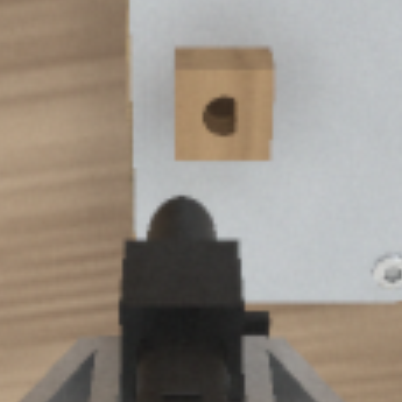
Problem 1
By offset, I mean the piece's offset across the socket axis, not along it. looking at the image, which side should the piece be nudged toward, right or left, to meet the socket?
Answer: right
